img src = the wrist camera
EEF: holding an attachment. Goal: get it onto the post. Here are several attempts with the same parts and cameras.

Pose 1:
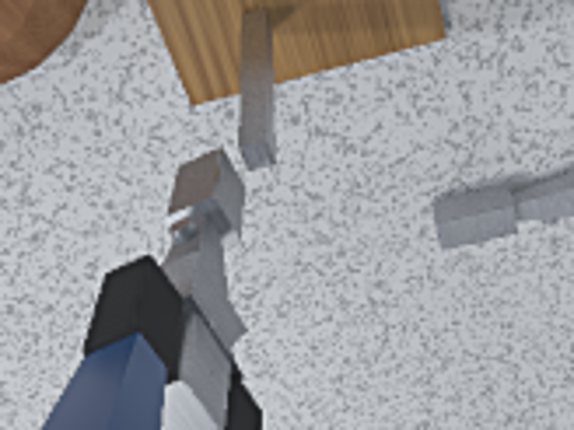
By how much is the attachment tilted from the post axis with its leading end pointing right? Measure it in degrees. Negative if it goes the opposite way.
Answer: 3
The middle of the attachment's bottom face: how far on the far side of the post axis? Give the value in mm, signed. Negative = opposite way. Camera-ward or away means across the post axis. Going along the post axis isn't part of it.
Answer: 4
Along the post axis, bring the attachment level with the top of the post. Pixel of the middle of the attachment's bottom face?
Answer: [212, 170]

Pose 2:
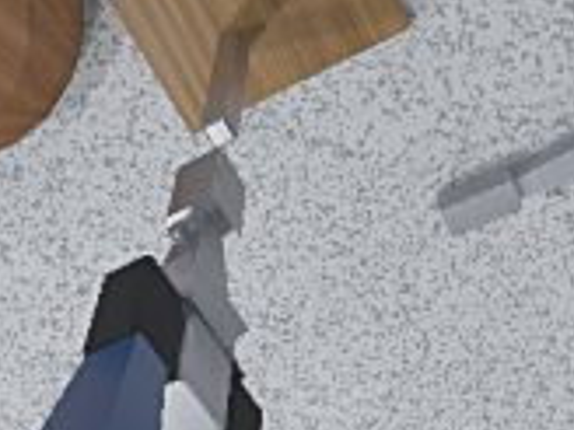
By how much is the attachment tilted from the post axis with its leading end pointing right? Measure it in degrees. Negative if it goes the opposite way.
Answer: 0
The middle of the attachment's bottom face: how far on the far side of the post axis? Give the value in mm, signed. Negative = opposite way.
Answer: 0
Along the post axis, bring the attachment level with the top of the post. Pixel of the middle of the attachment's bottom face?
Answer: [219, 133]

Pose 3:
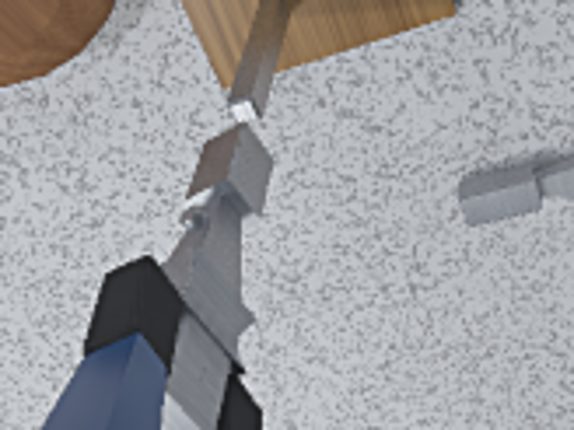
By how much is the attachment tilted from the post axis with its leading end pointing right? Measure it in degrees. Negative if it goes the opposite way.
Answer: 0
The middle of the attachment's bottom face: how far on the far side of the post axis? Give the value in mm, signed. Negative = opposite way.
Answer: -5
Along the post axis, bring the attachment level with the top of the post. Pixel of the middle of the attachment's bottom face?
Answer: [255, 97]

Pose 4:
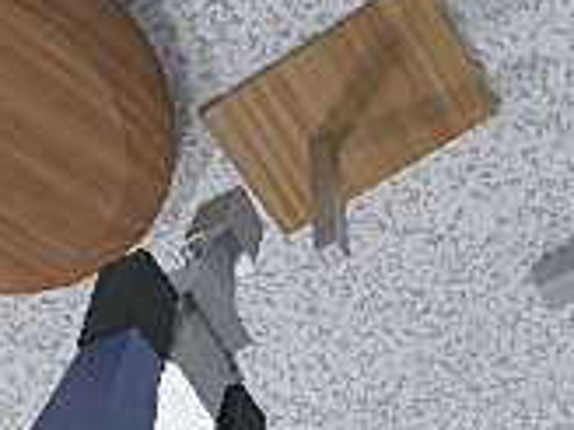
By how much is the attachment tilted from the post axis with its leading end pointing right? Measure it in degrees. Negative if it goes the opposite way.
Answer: 5
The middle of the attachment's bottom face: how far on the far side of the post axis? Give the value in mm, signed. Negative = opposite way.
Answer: -12
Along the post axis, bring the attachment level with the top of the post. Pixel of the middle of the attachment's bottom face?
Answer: [233, 204]
